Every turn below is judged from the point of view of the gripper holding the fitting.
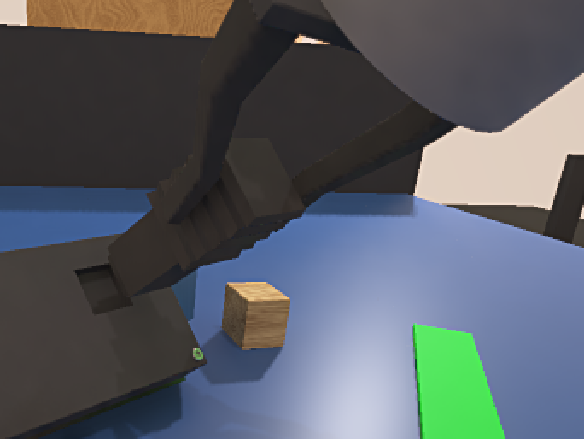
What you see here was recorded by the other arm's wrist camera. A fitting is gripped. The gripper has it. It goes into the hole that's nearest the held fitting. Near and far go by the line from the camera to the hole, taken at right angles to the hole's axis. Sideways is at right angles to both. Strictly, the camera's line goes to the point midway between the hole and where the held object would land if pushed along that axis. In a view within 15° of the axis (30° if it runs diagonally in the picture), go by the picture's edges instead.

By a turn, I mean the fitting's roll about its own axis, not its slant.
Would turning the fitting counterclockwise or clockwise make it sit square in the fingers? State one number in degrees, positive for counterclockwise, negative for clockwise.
-17
